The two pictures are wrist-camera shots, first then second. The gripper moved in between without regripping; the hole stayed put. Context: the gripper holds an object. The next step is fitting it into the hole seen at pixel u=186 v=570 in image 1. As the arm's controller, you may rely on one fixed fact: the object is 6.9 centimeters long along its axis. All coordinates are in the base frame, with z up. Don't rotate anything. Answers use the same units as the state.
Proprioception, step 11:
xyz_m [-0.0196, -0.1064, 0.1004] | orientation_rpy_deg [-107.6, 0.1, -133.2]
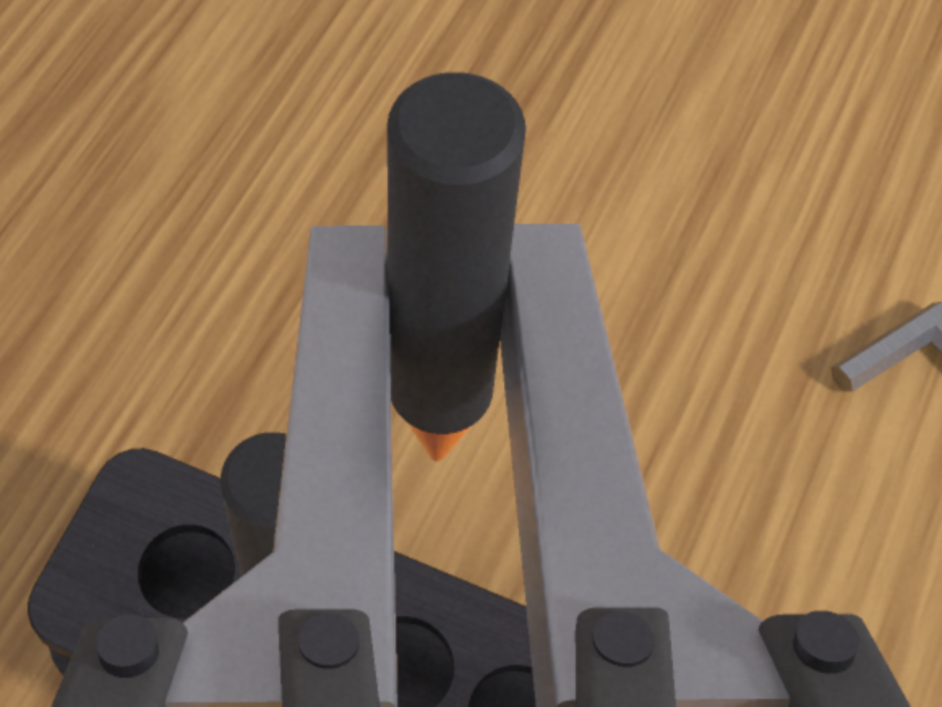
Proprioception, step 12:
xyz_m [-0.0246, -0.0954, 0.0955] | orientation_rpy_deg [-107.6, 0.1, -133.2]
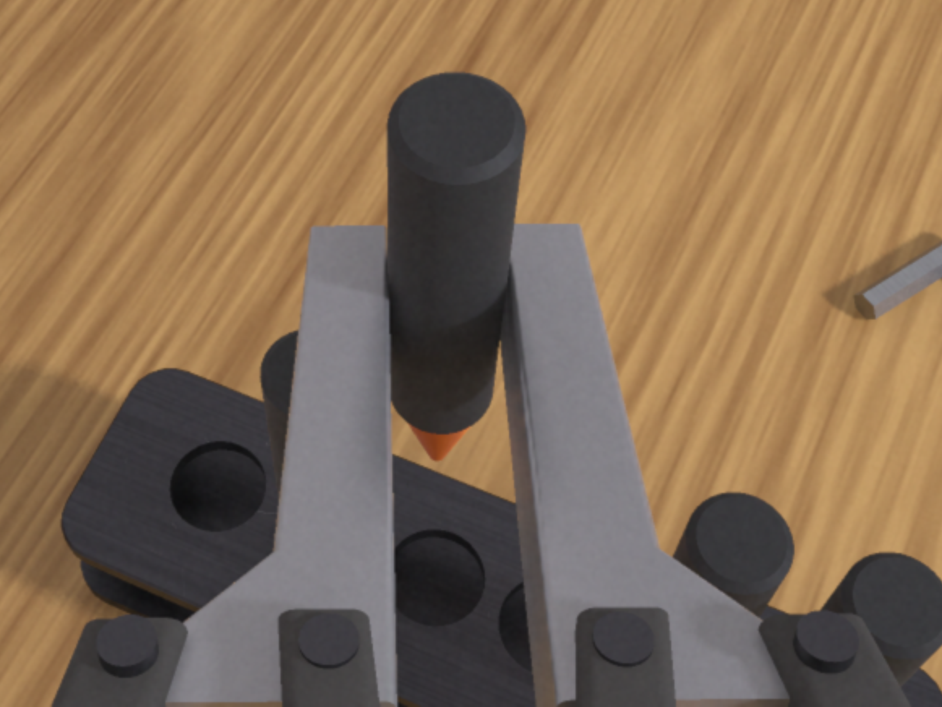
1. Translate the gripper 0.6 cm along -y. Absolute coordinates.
[-0.0246, -0.1014, 0.0955]
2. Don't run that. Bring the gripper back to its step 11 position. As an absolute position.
[-0.0196, -0.1064, 0.1004]
